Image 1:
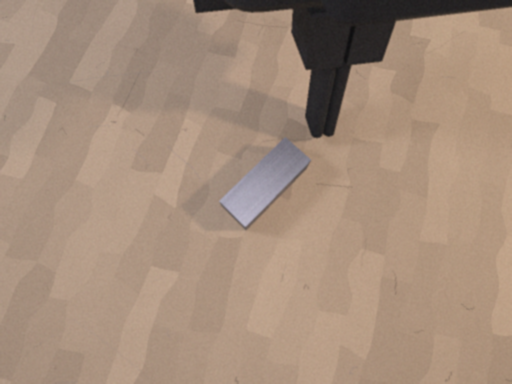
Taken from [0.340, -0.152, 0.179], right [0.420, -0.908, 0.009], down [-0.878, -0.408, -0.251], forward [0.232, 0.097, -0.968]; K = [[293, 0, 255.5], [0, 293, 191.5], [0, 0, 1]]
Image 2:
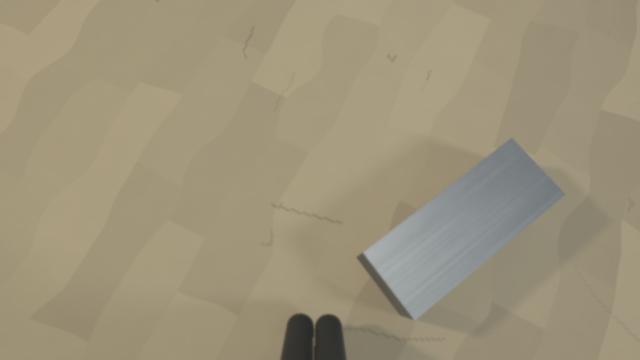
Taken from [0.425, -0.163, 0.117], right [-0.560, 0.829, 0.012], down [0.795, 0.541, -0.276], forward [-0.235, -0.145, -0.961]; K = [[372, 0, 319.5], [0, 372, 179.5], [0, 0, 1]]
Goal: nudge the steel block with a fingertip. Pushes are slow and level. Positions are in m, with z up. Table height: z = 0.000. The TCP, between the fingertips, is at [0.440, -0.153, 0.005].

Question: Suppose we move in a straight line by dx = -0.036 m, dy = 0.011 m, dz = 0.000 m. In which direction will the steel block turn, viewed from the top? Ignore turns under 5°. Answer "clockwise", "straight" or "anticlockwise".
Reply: straight

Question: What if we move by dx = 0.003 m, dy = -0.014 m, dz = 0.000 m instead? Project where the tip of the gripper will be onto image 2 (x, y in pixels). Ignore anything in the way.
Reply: [268, 332]
